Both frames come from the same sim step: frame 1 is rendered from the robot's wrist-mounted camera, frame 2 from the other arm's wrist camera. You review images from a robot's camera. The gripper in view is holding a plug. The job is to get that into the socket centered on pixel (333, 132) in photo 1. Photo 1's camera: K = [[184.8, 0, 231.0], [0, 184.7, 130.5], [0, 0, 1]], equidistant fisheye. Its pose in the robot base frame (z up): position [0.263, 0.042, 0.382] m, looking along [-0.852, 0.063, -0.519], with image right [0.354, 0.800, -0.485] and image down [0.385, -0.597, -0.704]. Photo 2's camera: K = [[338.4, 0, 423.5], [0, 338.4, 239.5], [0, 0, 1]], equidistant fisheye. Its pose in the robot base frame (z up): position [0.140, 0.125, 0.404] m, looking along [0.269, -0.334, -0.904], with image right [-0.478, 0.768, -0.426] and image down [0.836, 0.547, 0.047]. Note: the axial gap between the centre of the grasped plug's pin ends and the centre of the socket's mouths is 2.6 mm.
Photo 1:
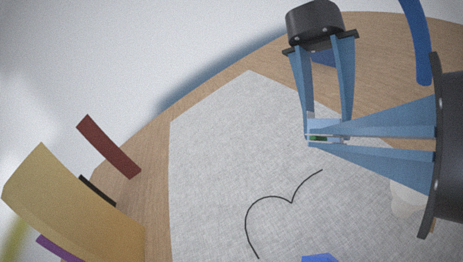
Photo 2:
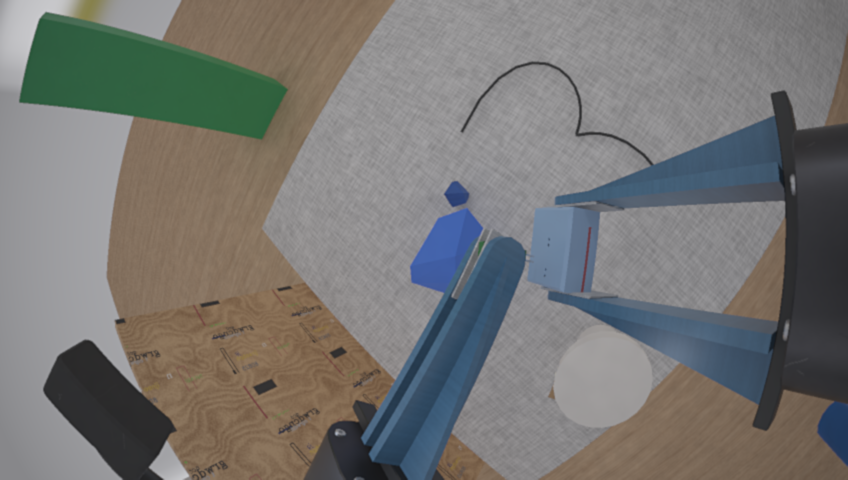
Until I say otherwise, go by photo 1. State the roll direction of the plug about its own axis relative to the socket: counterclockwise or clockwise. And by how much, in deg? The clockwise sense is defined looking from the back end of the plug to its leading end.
Hard to tell from this view: probably between 8 degrees clockwise and 40 degrees counterclockwise. A closer look or another angle would help.
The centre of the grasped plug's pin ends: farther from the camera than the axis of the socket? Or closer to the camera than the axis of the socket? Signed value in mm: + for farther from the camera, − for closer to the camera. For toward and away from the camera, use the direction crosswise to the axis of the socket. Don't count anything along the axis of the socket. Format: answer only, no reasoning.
7.0
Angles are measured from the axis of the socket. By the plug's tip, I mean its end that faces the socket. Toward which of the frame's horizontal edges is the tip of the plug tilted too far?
Toward the bottom edge
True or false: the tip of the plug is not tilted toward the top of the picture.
True
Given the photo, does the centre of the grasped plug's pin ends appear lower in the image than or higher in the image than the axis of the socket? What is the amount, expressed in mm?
Lower, 4.5 mm
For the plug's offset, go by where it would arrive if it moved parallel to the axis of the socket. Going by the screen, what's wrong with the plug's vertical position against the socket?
It's low
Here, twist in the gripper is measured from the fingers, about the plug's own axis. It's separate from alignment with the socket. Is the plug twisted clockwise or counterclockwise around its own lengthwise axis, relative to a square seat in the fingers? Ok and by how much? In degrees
Unclear from this view: somewhere between 1 degree clockwise and 47 degrees counterclockwise. I'd look again from closer, or from another side.
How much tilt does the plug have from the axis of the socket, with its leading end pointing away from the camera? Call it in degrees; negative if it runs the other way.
-2
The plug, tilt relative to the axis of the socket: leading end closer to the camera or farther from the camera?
Closer
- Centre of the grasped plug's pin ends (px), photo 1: [327, 139]
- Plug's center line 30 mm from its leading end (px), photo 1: [312, 137]
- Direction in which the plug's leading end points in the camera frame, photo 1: [0.81, 0.09, 0.57]
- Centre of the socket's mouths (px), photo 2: [544, 272]
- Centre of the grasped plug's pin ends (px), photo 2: [533, 259]
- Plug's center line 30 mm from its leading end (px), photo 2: [480, 248]
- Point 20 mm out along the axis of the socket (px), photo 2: [506, 270]
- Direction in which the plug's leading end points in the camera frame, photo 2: [0.89, 0.17, 0.43]
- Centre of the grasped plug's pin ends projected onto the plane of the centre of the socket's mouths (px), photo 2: [538, 259]
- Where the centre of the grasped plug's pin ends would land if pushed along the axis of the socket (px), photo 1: [328, 139]
